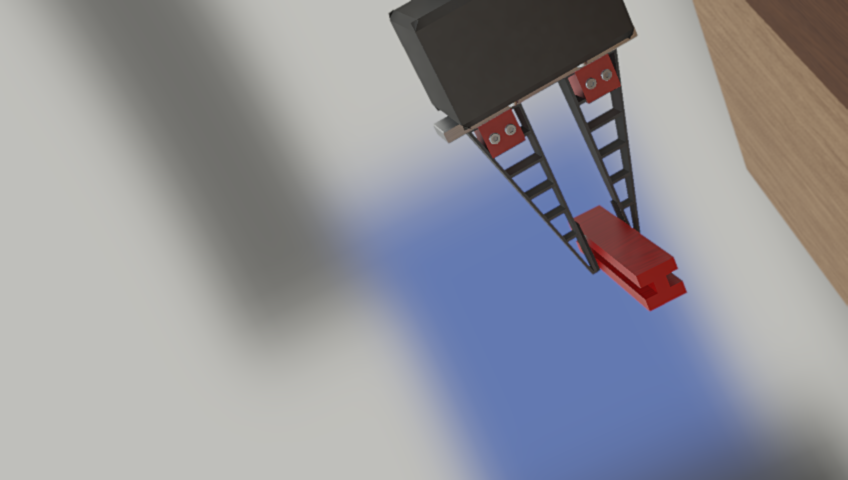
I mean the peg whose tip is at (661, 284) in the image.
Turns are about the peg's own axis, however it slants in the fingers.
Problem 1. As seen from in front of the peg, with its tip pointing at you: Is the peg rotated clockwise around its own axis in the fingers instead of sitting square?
Yes
